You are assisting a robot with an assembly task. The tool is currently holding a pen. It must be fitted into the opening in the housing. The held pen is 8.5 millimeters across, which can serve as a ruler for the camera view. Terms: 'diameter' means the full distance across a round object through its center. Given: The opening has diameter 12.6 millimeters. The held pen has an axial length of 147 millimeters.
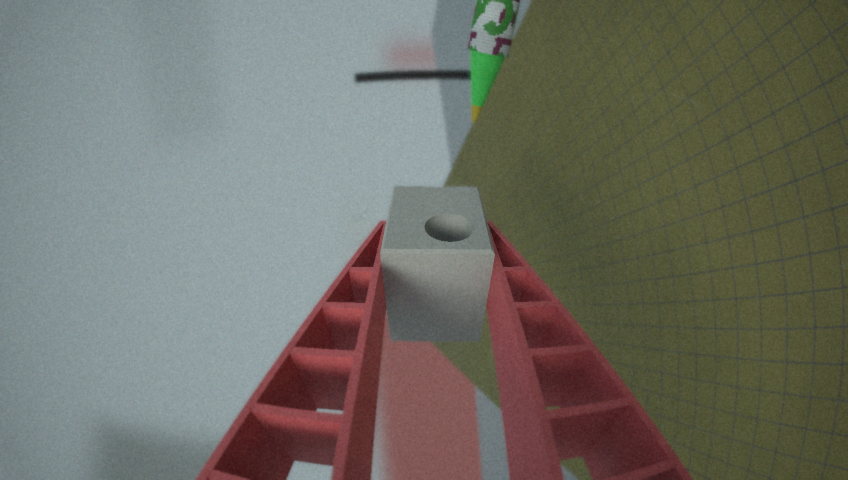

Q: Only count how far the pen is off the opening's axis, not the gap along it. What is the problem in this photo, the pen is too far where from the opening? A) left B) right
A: B

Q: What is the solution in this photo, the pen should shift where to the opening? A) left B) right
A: A

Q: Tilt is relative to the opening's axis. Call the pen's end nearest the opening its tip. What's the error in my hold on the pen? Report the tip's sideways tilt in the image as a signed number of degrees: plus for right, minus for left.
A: -8°

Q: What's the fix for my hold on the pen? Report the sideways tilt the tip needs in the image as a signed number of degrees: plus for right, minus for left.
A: 8°
